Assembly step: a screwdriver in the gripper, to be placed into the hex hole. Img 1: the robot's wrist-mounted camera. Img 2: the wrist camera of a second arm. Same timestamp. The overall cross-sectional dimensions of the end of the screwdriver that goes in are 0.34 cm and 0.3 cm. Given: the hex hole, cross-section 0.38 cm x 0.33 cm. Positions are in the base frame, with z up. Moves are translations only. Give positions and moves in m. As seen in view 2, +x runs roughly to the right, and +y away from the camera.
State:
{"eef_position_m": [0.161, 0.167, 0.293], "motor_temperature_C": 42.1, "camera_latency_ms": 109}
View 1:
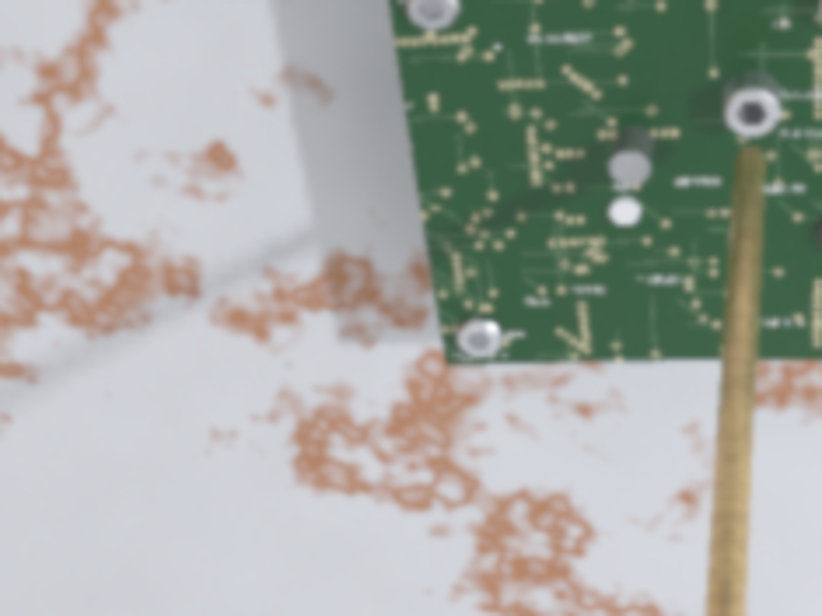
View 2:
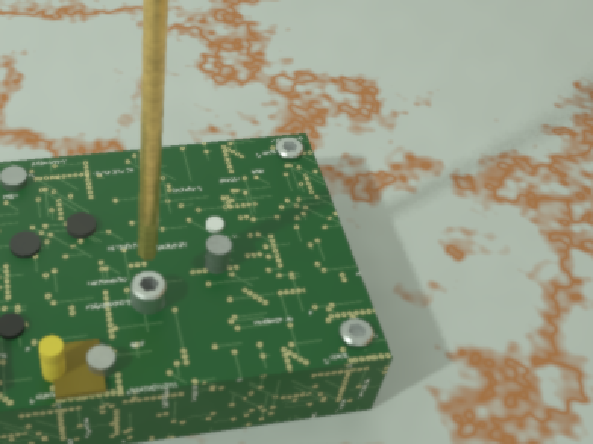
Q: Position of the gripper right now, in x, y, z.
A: [0.161, 0.167, 0.293]

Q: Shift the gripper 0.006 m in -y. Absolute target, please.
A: [0.161, 0.161, 0.293]

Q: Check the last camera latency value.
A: 109 ms

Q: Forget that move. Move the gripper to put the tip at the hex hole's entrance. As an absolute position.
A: [0.161, 0.165, 0.287]
